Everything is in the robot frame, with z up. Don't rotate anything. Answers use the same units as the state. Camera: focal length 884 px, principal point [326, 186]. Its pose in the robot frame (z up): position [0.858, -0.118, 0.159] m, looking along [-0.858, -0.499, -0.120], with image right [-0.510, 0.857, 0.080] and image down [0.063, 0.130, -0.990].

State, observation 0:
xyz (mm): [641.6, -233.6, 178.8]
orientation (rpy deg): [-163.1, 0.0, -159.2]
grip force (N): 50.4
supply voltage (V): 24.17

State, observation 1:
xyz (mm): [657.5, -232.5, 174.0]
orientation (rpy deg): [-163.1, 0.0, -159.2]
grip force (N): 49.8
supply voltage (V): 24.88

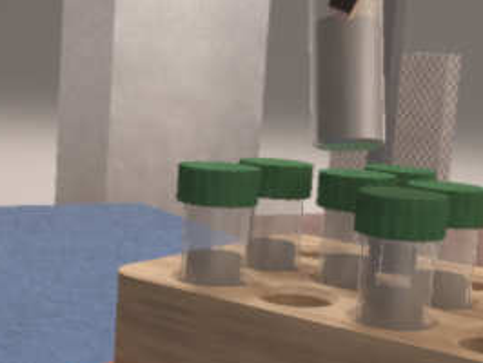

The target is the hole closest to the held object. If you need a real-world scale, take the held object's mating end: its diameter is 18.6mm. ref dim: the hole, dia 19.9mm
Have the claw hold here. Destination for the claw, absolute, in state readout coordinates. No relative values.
[657.5, -232.5, 174.0]

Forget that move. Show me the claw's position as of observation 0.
[641.6, -233.6, 178.8]

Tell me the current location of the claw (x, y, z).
[657.5, -232.5, 174.0]
